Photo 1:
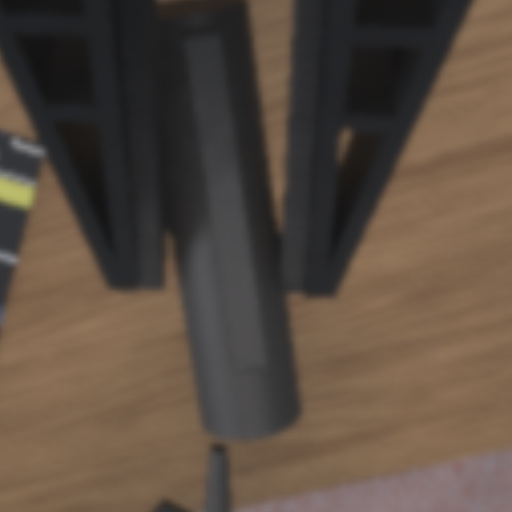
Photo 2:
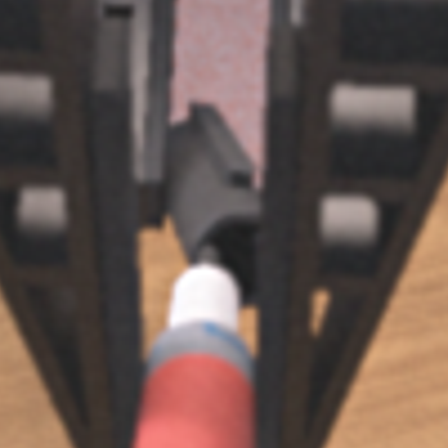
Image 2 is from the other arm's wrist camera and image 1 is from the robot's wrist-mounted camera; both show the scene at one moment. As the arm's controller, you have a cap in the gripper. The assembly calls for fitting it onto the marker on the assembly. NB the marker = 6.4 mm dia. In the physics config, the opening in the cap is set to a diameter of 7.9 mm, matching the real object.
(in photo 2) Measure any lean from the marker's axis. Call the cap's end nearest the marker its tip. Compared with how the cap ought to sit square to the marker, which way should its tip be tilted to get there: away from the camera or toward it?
Away from the camera
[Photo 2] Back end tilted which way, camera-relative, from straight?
Away from the camera.
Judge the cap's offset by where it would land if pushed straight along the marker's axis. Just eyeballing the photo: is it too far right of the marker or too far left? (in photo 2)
It's too far right.
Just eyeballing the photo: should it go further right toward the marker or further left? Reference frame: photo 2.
It should go further left.
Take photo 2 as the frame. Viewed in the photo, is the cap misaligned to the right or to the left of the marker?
Right
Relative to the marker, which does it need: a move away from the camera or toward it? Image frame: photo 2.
toward
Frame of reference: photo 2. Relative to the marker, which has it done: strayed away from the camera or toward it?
away
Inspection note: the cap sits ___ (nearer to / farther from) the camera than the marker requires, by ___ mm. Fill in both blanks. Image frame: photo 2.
Farther from, 1.3 mm
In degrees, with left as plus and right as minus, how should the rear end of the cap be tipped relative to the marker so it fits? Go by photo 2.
-9.0°
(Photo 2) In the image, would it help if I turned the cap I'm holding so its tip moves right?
No
